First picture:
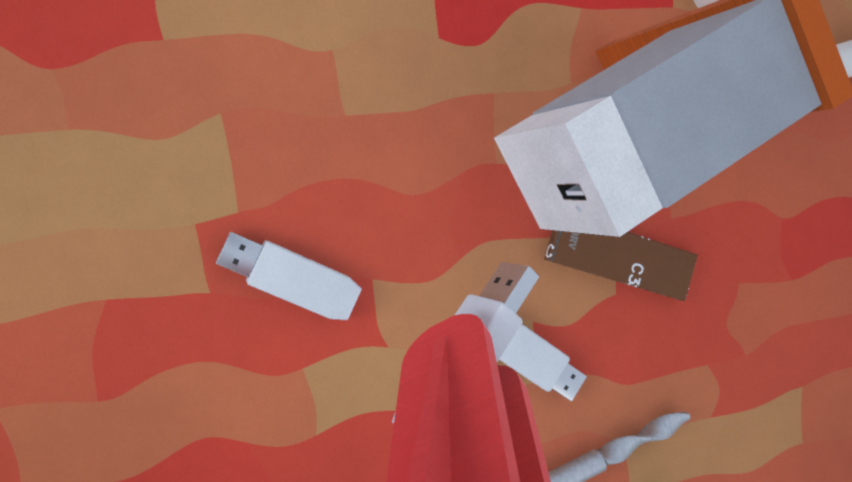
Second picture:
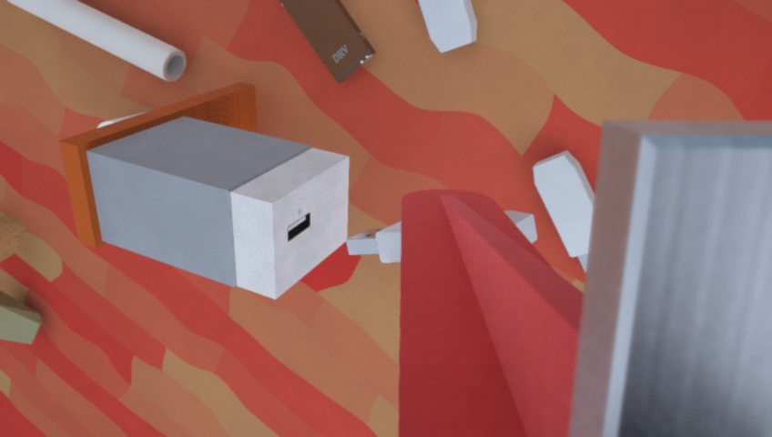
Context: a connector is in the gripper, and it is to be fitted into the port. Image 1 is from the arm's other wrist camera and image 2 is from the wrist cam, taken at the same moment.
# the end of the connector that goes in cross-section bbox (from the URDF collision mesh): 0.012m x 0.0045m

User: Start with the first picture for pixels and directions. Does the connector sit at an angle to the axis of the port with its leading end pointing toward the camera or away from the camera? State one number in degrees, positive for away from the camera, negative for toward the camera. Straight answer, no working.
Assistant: 0
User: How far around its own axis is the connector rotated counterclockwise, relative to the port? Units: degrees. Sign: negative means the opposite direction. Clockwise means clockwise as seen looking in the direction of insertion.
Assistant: -8
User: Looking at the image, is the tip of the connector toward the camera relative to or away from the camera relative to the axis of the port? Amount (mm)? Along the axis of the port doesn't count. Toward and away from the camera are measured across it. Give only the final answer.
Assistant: Toward, 7 mm
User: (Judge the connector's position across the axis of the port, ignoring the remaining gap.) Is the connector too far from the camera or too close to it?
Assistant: Too close to the camera, by 7 mm.
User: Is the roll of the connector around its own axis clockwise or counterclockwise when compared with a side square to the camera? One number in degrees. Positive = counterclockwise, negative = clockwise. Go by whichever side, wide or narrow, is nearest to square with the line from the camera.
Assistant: -34
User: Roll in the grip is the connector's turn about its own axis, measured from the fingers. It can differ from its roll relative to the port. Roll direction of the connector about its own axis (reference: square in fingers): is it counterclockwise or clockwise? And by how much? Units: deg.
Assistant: Counterclockwise, 1°
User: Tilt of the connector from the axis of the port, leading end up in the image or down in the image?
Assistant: Up
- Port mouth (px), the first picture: (571,191)
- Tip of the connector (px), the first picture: (520,268)
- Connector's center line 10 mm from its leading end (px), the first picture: (499,300)
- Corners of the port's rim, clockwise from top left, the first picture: (556,184), (579,184), (586,199), (564,199)
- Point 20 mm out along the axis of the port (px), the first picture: (513,228)
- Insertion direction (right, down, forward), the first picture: [0.83, -0.52, 0.22]
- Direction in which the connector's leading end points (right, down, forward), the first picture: [0.56, -0.80, 0.23]
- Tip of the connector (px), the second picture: (360,241)
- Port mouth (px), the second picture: (299,226)
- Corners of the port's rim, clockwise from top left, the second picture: (287,227), (309,212), (309,225), (288,241)
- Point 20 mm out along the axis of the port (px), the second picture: (354,242)
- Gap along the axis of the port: 27 mm
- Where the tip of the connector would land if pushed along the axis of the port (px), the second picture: (280,218)
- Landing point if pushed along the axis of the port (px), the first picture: (601,215)
